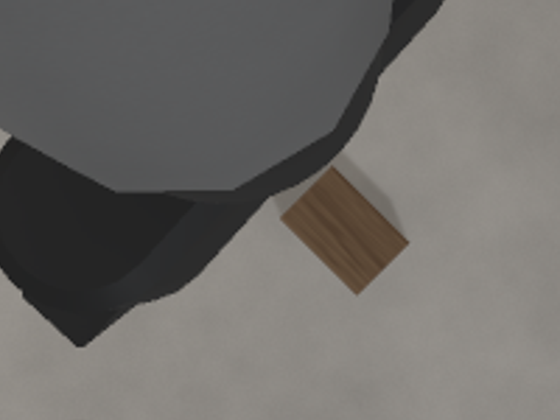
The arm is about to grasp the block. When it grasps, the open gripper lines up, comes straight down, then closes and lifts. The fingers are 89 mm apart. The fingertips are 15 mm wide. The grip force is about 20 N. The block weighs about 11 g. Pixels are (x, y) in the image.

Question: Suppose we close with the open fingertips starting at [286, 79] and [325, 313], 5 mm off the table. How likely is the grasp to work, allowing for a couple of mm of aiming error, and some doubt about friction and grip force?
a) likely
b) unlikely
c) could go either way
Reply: b
